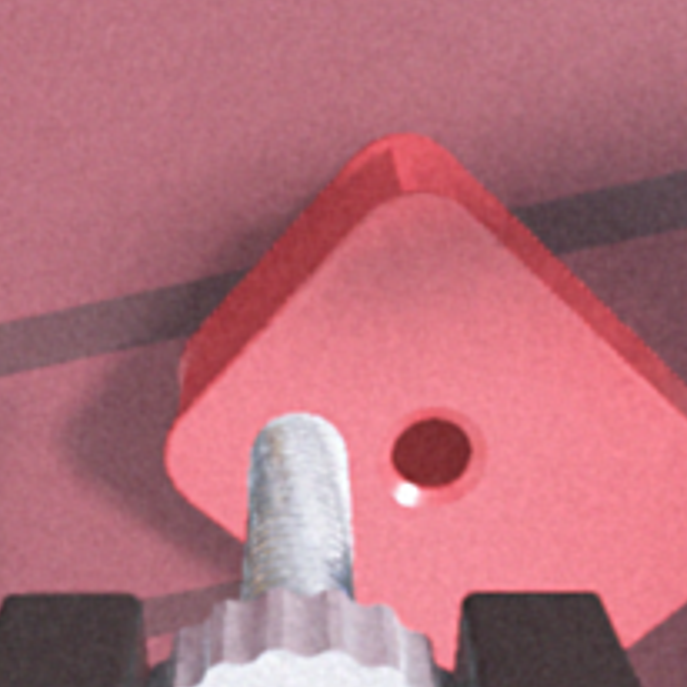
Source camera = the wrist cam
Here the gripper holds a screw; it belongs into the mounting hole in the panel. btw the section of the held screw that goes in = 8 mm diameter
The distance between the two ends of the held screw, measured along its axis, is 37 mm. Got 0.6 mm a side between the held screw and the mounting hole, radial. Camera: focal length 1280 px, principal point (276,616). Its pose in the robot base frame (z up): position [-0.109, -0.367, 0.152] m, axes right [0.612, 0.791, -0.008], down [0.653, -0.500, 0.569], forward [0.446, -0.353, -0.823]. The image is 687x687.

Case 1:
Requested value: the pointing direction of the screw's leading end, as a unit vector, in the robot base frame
[-0.03, 0.03, -1.00]
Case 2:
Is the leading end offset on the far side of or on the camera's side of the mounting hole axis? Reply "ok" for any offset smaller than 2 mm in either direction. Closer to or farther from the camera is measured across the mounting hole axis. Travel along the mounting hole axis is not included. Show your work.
Leading end at (297,454), mounting hole at (432,458)
Gap along the axis ≈ 35.2 mm
Pushed straight in, it lands at (295,296)
Its miss has a component of 178.7 px towards the camera
Scale that way ≈ 8.59 px/mm
Offset = 178.7 / 8.59 = 20.8 mm
So: camera's side
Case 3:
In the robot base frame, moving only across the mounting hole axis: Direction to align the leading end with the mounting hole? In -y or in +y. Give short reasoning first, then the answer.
Move right ≈ 12.5 mm, along [0.49, 0.87, 0.00]
Move away from the camera ≈ 20.8 mm, along [0.87, -0.49, 0.00]
y: 12.5 × 0.87 + 20.8 × -0.49 = 0.7 mm
So: +y
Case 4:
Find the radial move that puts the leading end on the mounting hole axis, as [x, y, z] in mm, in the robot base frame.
[24.2, 0.8, 0.0]
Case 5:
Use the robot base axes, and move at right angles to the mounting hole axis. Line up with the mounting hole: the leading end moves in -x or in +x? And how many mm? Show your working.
Move right ≈ 12.5 mm, along [0.49, 0.87, 0.00]
Move away from the camera ≈ 20.8 mm, along [0.87, -0.49, 0.00]
x: 12.5 × 0.49 + 20.8 × 0.87 = 24.2 mm
So: +x, 24.2 mm
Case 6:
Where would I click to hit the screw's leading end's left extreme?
(250,460)
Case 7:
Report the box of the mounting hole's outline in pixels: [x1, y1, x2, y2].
[391, 420, 473, 494]
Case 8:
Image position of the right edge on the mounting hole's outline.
(473,453)
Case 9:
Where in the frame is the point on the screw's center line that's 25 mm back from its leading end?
(299,646)
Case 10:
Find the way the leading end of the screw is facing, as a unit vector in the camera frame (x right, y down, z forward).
[0.01, -0.60, 0.80]
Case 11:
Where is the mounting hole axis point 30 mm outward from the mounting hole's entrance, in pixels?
(462,609)
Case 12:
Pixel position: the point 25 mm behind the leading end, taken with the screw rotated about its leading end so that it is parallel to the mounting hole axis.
(299,633)
